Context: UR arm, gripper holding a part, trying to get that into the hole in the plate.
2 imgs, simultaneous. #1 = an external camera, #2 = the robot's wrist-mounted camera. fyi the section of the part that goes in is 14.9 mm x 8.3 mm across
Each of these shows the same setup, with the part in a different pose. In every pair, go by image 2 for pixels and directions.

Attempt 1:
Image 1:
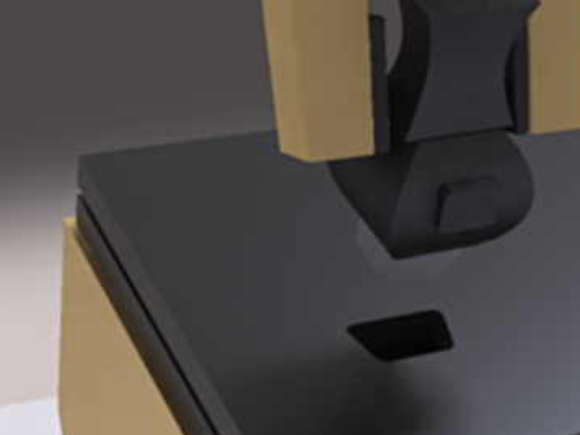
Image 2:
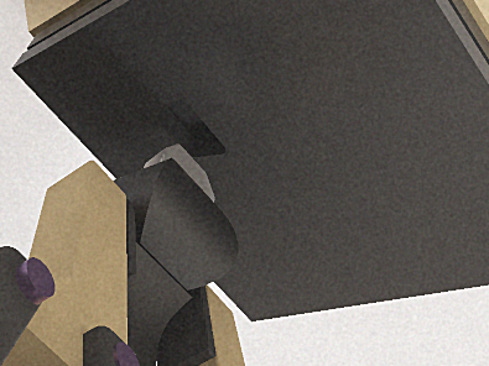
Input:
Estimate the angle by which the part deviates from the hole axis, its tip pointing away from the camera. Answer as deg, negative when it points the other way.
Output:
0
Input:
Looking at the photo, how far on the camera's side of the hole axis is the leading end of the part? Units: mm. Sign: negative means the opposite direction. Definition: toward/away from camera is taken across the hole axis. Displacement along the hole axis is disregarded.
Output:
2.0
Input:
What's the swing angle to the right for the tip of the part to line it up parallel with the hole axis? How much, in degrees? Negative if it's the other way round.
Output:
0
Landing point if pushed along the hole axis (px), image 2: [197, 128]

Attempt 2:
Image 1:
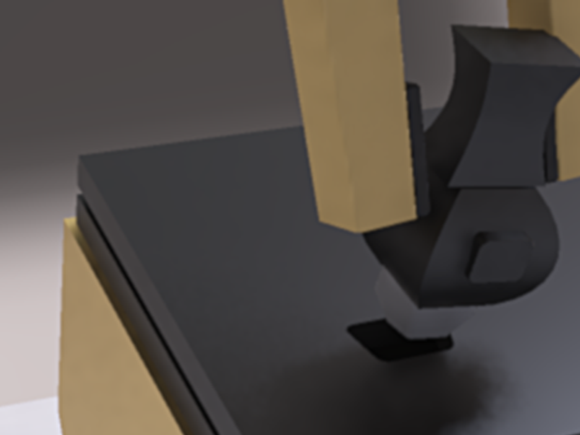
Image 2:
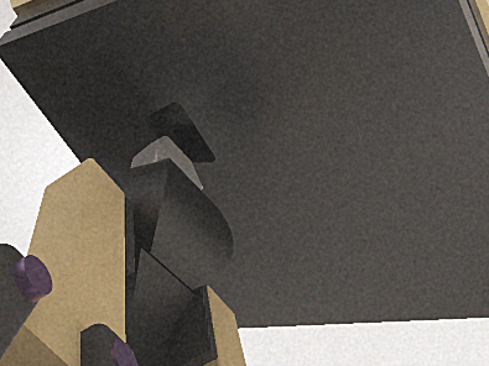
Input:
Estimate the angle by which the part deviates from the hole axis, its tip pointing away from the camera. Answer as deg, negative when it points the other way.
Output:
-5
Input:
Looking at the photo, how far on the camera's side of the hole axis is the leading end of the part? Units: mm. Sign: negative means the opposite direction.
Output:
-2.0
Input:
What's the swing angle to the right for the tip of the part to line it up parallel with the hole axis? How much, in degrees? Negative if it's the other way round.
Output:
9
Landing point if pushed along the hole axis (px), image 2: [173, 142]

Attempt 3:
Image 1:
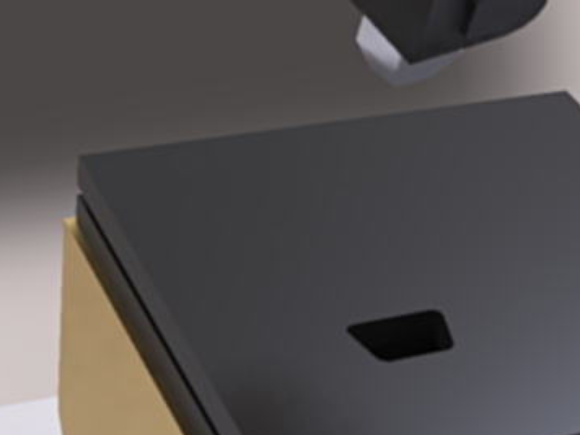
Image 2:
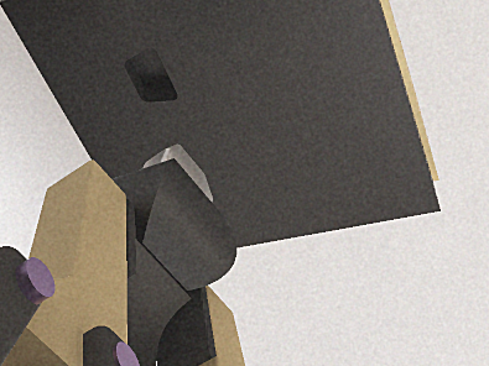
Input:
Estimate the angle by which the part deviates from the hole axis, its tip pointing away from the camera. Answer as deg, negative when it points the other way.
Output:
-8
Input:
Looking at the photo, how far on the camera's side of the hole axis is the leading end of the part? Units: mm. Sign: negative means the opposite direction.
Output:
7.2
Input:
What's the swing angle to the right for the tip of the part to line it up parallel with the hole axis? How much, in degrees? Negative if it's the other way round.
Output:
-8
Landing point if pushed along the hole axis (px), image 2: [200, 63]

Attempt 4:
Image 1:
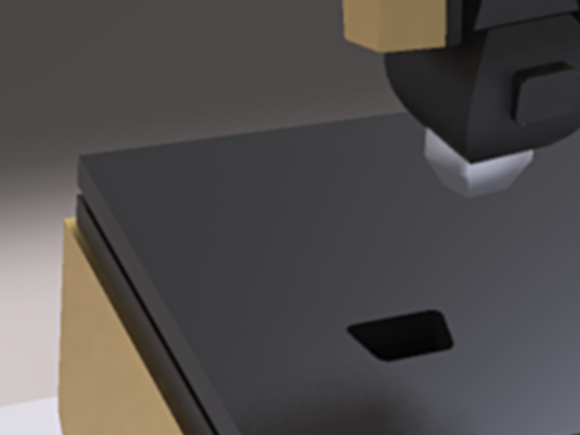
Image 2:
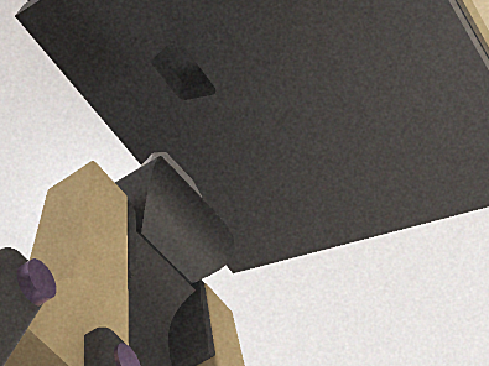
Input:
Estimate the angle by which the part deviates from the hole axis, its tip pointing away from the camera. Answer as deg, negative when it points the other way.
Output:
5
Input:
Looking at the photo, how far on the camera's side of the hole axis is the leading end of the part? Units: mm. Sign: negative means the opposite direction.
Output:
-4.4
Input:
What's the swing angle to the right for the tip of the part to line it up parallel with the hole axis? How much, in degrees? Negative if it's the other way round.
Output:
2
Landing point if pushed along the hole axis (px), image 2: [197, 96]

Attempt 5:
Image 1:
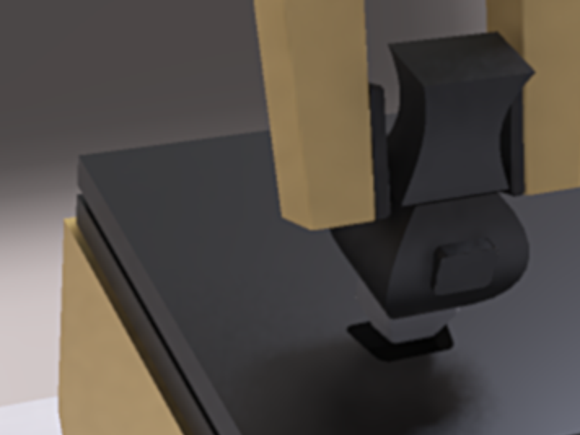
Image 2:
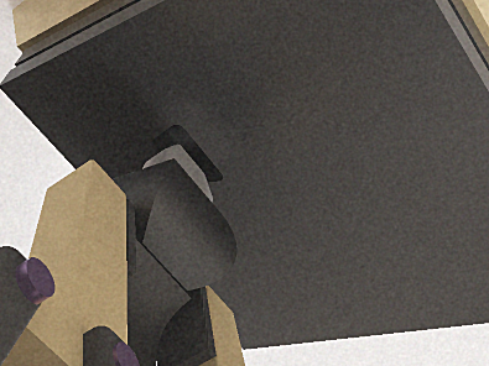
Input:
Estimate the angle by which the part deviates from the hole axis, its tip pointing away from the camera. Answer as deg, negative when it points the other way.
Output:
0
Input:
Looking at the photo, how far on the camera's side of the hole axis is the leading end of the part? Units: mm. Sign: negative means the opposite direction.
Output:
0.0
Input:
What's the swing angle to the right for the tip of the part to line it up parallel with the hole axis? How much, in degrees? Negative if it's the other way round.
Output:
0
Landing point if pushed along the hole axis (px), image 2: [184, 157]

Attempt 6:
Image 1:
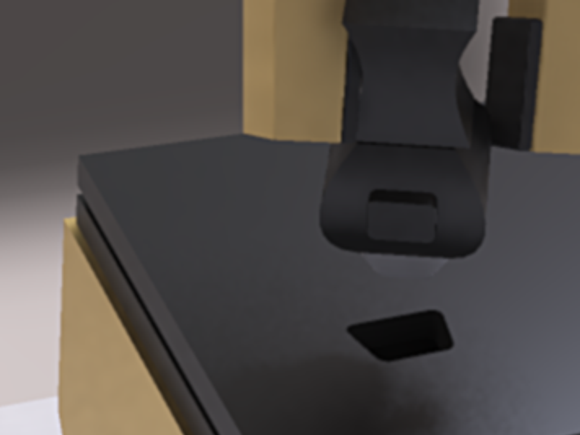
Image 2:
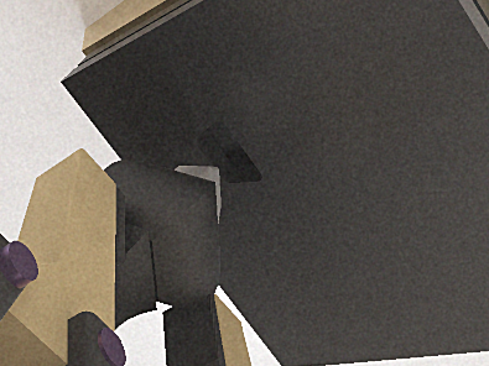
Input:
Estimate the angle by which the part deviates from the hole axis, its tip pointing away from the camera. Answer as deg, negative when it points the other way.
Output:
2
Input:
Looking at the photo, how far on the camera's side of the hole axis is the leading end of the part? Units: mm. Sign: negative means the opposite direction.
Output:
2.1
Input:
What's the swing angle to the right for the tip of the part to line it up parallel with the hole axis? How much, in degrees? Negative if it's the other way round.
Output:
-11
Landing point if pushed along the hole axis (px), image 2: [229, 149]
